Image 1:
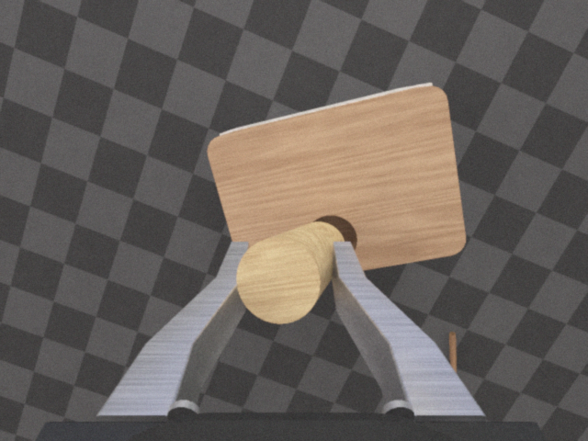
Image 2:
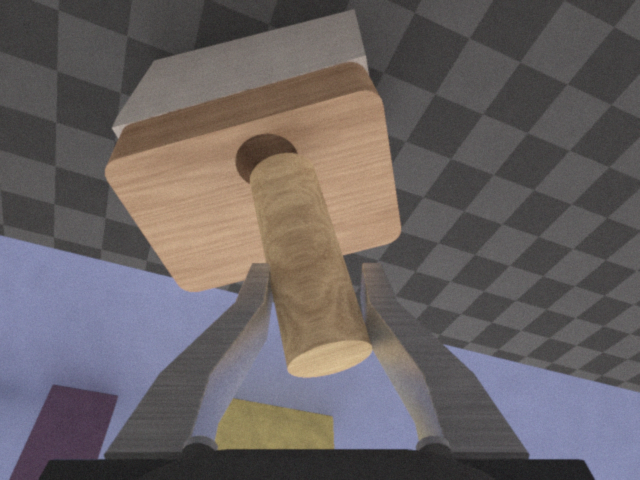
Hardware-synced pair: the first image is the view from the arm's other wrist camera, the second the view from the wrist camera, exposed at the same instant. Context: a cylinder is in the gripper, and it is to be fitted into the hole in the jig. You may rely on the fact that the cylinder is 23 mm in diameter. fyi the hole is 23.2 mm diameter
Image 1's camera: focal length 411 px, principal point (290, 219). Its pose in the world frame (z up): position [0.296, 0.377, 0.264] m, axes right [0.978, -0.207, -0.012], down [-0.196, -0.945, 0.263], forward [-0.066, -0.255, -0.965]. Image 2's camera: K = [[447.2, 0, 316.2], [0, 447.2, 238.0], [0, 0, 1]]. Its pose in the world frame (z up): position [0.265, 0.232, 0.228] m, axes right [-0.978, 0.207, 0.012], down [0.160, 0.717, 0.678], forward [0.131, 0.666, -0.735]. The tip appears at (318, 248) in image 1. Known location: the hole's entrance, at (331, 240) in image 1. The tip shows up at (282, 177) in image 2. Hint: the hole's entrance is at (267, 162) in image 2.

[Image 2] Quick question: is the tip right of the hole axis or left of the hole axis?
Right
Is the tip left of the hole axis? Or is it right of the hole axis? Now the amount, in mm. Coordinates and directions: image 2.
Right, 5.0 mm
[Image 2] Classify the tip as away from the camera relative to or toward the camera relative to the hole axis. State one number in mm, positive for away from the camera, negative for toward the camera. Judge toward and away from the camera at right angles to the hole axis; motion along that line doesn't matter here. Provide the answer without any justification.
-0.2
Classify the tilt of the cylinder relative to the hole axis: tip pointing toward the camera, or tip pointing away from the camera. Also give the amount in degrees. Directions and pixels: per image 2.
Toward, 13°
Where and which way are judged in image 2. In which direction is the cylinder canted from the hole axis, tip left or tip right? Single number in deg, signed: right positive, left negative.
-7
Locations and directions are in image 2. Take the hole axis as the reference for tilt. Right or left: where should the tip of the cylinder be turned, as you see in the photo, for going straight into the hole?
right
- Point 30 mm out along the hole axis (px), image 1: (329, 266)
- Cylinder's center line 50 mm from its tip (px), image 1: (291, 269)
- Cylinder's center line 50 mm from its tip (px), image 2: (315, 303)
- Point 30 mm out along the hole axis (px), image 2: (270, 212)
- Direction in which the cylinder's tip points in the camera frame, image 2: [-0.23, -0.79, 0.56]
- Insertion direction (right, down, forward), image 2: [-0.12, -0.66, 0.75]
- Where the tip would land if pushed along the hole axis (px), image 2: (281, 161)
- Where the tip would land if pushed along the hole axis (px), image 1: (319, 240)
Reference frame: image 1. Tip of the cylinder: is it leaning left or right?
Right.
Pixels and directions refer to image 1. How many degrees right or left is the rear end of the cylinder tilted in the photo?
8° left.
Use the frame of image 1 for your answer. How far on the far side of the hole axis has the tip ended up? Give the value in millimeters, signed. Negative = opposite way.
0.6
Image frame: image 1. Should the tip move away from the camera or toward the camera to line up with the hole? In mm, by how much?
Toward, 0.6 mm
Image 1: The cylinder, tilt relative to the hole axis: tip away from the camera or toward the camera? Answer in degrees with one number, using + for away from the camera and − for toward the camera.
12
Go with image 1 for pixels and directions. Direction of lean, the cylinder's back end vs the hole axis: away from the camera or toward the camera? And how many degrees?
Toward, 12°
